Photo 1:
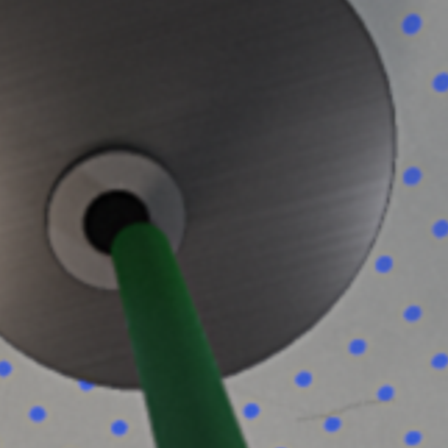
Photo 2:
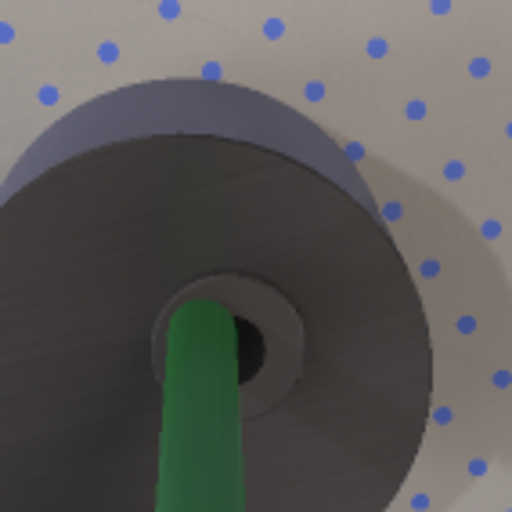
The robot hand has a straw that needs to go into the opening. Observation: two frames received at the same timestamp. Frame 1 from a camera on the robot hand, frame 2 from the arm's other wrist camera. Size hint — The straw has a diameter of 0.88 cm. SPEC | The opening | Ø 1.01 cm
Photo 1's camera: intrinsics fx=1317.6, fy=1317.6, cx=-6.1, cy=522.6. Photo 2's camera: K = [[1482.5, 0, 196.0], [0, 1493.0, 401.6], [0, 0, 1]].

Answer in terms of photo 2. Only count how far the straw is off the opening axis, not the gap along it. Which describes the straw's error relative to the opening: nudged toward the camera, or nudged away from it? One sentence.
It's nudged toward the camera.
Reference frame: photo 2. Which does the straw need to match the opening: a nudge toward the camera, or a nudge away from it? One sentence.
It needs a nudge away from the camera.
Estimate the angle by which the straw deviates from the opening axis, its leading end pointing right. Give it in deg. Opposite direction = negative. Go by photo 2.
+0.4
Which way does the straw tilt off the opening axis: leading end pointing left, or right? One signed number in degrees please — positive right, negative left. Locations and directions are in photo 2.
+0.4
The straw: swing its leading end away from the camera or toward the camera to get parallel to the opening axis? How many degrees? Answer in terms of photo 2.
away, 0.7°
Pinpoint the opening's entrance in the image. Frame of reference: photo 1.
(116, 223)
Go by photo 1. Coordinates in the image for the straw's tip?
(141, 252)
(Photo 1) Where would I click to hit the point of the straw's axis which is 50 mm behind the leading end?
(178, 375)
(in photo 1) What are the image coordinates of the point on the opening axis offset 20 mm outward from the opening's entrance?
(125, 263)
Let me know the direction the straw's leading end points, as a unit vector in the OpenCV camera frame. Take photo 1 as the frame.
[0.01, -0.46, 0.89]
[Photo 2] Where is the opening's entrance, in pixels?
(228, 351)
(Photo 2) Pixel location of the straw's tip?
(201, 331)
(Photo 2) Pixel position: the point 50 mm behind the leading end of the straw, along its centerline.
(200, 494)
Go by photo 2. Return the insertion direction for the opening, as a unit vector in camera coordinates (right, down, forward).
[0.00, -0.36, 0.93]
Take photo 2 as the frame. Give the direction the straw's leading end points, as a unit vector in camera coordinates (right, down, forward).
[0.01, -0.37, 0.93]
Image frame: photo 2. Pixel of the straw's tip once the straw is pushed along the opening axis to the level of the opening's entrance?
(201, 324)
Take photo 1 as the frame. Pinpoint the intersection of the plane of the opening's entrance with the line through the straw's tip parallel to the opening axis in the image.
(139, 247)
